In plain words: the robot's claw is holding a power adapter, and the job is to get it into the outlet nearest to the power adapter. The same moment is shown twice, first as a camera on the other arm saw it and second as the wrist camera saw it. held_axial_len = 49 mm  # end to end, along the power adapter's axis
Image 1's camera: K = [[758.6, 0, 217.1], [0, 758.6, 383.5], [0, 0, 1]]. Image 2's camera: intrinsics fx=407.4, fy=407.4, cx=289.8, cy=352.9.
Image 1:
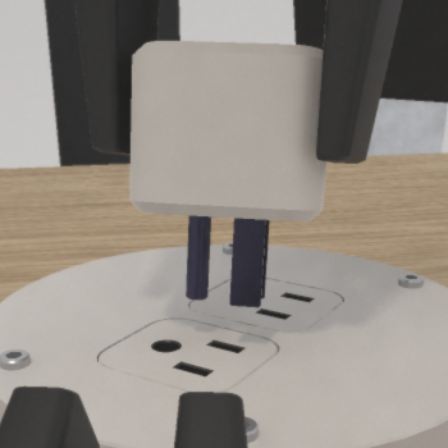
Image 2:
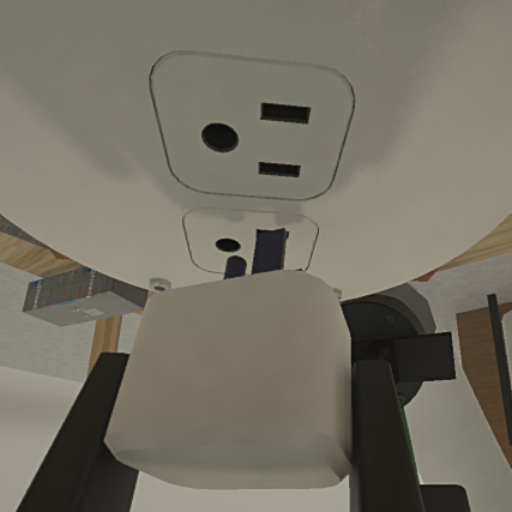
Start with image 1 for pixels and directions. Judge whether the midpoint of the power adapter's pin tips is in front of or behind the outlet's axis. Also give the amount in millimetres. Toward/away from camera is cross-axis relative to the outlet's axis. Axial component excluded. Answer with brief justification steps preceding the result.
Image 1: tip at (223, 300), outlet at (189, 352)
Image 2: tip at (260, 256), outlet at (251, 247)
Let g be the gap along the axis, d the offset away from image 1's camera, and s the offset to the right in image 1
s ≈ 7.4 mm
In image 1 it looks 10.8 mm out along the axis: 0.91 g + 0.42 d - 0.01 s = 10.8
In image 2 it looks 2.0 mm out along the axis: 0.85 g - 0.45 d - 0.29 s = 2.0
Solving: g = 8.7 mm, d = 7.1 mm
Answer: 7.1 mm behind

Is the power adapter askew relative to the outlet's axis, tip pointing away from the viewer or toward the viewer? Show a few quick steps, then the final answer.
If it were straight, the power adapter would be seen about 69° from end-on
It's seen about 82° from end-on
Its rear end leans 82 - 69 = 13° away from the viewer, so its tip points toward the viewer
Answer: Toward

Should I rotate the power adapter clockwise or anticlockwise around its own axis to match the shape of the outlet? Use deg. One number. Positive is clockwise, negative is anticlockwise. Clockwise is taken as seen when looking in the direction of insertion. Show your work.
Across its tip, its midline runs from (186, 297) to (262, 303)
Matched to the outlet, that would run from (191, 296) to (257, 305)
So it's rolled about 24° anticlockwise
Answer: 24

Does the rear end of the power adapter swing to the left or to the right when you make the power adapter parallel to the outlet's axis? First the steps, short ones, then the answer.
Tip at (223, 300)
30 mm back along its center line: (231, 153)
If it were straight, that would be at (224, 156)
The difference has a component of 8.2 px to the right
At about 5.02 px/mm, that's 8.2 / 5.02 = 1.6 mm
Its rear end leans asin(1.6 / 30) = 3° that way, so its tip points to the left
Answer: Left

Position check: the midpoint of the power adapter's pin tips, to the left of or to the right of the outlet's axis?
Right

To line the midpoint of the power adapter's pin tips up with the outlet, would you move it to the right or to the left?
Left
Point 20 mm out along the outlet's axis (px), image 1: (187, 260)
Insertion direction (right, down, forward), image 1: [0.00, 0.89, 0.46]
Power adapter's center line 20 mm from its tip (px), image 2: (250, 329)
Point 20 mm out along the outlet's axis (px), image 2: (247, 318)
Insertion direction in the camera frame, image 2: [0.01, -0.95, 0.31]
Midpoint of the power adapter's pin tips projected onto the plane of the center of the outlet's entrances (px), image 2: (261, 224)
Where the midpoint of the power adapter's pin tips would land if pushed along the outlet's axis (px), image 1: (223, 337)

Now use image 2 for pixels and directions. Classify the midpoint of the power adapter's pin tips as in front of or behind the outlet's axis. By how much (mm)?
10.0 mm in front

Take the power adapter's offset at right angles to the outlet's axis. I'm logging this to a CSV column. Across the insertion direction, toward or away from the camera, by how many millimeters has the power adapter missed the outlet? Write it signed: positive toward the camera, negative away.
10.0

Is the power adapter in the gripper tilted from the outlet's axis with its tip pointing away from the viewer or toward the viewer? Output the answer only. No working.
Away

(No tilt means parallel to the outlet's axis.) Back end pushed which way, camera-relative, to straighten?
Away from the camera.
